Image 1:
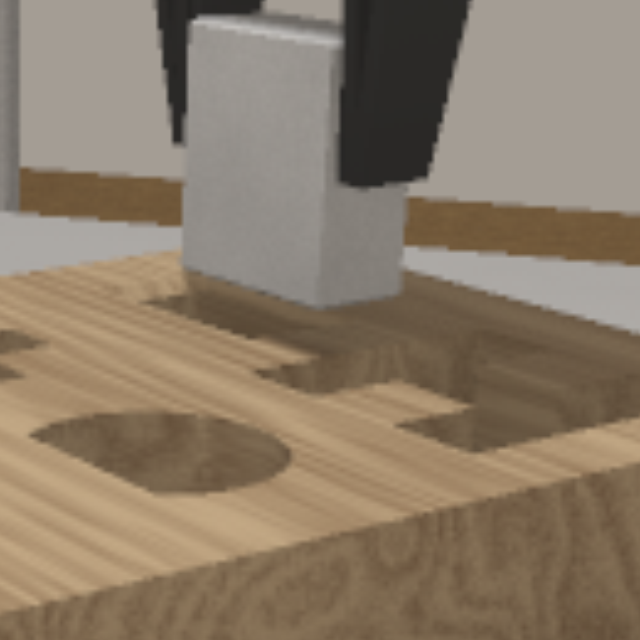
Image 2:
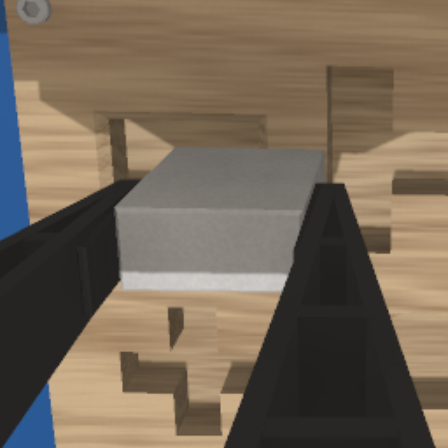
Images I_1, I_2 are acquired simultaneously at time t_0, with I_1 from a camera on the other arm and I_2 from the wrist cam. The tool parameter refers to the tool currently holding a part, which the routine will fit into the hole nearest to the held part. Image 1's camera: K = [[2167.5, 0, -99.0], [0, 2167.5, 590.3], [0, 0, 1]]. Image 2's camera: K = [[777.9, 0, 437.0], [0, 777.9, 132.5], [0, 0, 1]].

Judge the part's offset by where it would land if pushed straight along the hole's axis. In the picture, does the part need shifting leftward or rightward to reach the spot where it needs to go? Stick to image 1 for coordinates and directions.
It needs shifting leftward.
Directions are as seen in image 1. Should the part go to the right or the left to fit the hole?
It should go to the left.
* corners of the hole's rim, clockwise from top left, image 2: [104, 121], [256, 124], [258, 196], [110, 194]
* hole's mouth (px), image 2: [183, 159]
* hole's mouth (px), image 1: [227, 304]
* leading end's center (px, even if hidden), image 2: [252, 181]
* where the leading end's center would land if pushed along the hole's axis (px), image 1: [284, 328]
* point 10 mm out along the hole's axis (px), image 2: [167, 176]
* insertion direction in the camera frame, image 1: [0.01, 0.93, 0.37]
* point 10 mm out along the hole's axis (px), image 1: [231, 231]
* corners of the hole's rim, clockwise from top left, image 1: [121, 289], [205, 276], [340, 318], [252, 334]
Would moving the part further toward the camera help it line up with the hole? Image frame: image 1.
No
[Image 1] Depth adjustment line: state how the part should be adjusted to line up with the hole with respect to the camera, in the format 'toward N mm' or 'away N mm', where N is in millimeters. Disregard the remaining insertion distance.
away 12.5 mm
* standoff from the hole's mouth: 6.0 mm
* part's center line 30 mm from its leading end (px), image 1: [299, 45]
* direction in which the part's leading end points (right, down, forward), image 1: [0.01, 0.93, 0.37]
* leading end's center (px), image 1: [286, 283]
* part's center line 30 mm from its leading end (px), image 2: [214, 245]
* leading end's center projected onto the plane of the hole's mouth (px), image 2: [258, 171]
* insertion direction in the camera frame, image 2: [-0.04, -0.27, 0.96]
